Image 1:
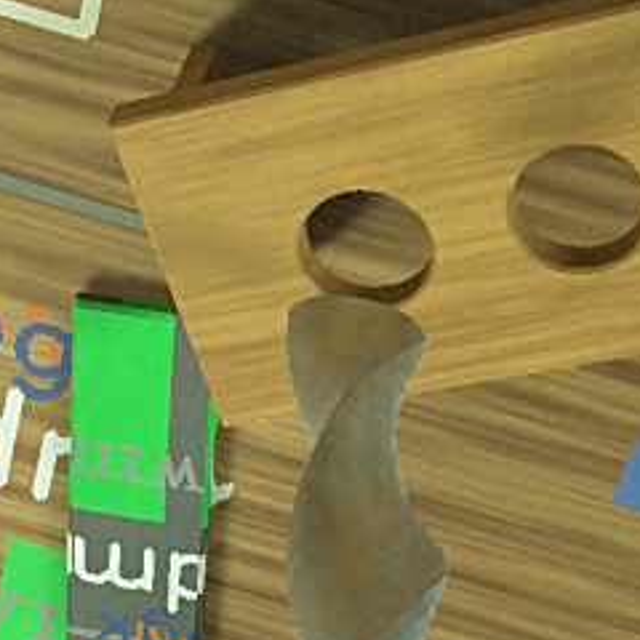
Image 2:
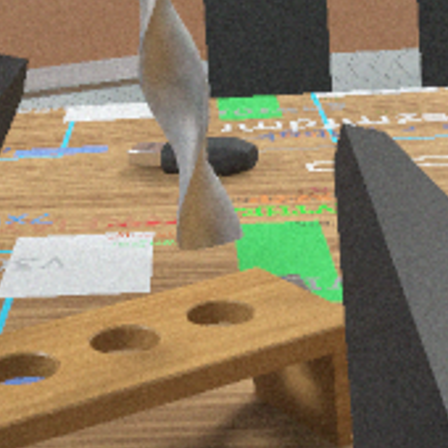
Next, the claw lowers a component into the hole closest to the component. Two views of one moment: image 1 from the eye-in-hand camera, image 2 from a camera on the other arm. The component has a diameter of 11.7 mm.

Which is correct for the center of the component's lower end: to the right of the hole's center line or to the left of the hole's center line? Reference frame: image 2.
Left
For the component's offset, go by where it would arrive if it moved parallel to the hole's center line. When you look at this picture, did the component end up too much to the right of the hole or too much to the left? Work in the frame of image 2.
left
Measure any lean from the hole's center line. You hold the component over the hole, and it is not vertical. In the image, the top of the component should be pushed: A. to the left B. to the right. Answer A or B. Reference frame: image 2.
B
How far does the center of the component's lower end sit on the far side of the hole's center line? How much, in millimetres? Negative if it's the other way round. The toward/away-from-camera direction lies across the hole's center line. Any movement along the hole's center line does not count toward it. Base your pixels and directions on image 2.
-1
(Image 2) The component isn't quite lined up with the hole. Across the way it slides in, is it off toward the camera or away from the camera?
toward
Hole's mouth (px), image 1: (365, 252)
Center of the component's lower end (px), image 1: (356, 324)
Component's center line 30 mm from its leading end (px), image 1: (367, 553)
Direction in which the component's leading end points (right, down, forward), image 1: [0.02, -0.59, 0.81]
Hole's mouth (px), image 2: (220, 312)
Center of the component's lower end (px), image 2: (211, 242)
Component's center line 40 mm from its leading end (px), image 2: (159, 22)
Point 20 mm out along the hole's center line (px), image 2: (213, 201)
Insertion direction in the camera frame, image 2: [0.07, 0.99, 0.07]
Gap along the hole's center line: 13 mm
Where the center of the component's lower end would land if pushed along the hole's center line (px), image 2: (216, 314)
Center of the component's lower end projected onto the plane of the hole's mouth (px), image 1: (376, 247)
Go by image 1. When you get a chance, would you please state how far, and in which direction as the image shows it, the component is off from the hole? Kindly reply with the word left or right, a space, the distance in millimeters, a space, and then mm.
right 1 mm
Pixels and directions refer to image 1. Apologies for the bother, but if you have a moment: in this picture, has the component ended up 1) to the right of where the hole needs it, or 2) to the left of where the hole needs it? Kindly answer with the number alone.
1
